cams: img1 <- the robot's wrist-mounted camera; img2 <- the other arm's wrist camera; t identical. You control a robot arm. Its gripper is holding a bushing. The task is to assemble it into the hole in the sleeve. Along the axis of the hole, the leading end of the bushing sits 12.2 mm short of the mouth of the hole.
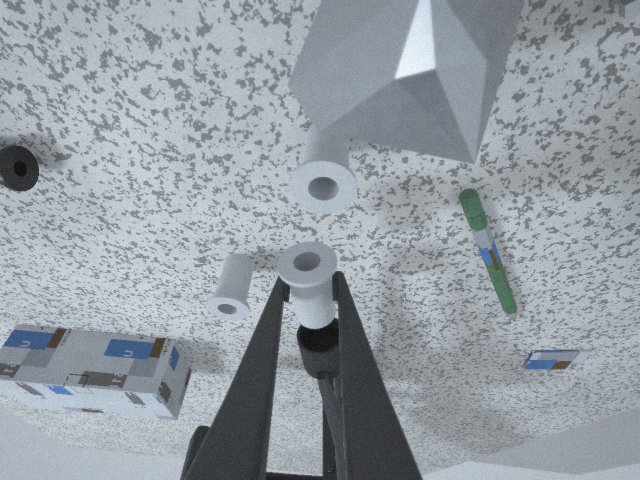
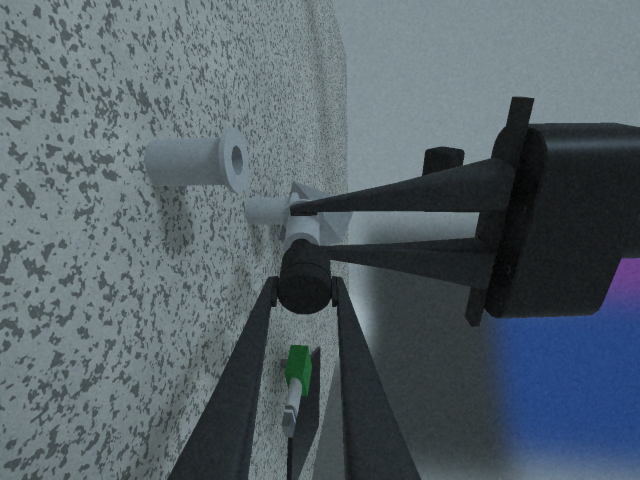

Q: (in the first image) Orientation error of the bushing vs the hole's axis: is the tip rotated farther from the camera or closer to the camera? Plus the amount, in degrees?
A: 0°

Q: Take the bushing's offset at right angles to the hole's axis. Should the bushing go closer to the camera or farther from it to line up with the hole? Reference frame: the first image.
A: Closer

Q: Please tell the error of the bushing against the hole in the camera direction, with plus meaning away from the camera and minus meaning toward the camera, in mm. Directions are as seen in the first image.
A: +2.8 mm
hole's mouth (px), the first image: (320, 332)
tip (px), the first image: (316, 312)
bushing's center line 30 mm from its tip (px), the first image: (307, 266)
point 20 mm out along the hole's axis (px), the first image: (315, 306)
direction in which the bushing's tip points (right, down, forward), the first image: [0.11, 0.76, 0.64]
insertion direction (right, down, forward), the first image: [0.11, 0.75, 0.65]
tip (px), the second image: (301, 247)
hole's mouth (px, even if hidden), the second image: (306, 262)
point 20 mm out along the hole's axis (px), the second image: (307, 241)
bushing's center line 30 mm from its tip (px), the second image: (303, 220)
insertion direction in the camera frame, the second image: [0.00, 0.51, -0.86]
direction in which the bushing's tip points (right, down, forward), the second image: [0.00, 0.51, -0.86]
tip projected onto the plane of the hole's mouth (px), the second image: (300, 261)
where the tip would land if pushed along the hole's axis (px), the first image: (319, 328)
